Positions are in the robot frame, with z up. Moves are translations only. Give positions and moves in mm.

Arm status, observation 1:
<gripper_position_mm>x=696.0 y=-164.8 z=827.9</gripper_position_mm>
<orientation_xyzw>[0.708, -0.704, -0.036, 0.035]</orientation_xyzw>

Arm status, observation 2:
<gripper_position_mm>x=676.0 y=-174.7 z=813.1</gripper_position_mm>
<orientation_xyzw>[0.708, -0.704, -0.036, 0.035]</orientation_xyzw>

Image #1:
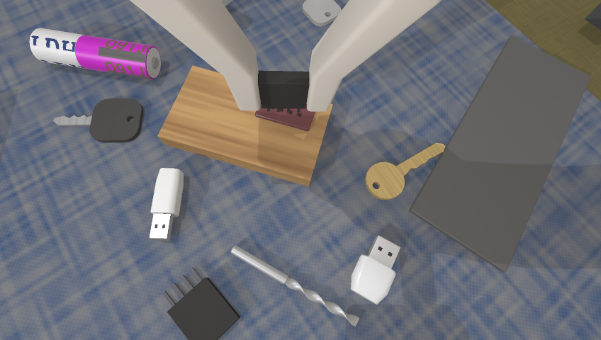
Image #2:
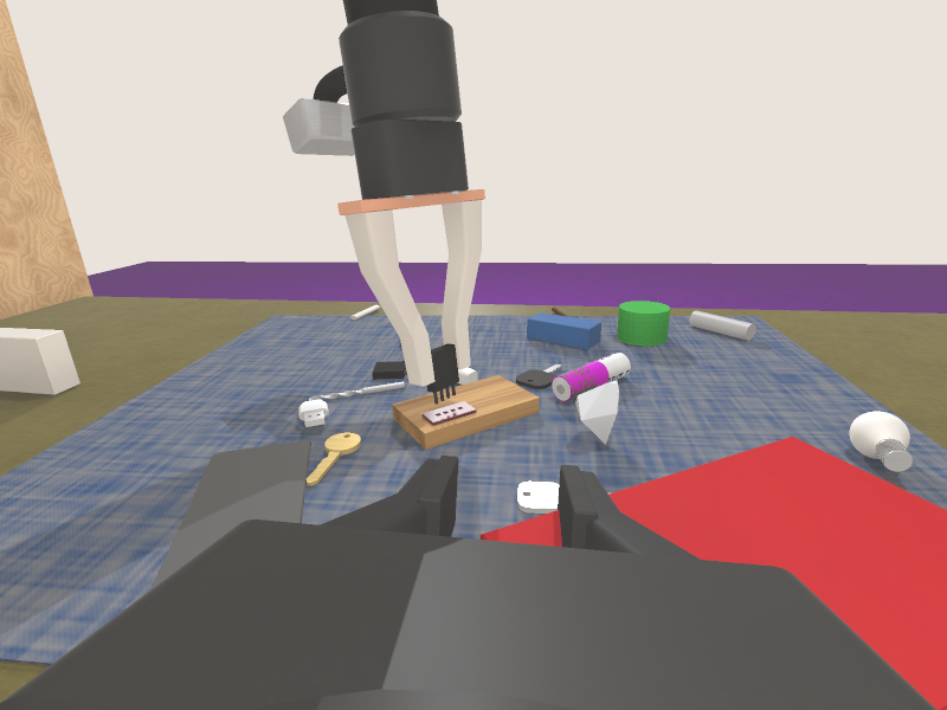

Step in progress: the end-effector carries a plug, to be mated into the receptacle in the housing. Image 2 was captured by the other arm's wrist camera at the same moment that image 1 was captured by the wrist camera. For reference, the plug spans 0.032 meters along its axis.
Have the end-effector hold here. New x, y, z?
x=676.0 y=-174.7 z=813.1
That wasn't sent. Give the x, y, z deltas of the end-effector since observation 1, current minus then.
x=-20.0 y=-9.9 z=-14.8
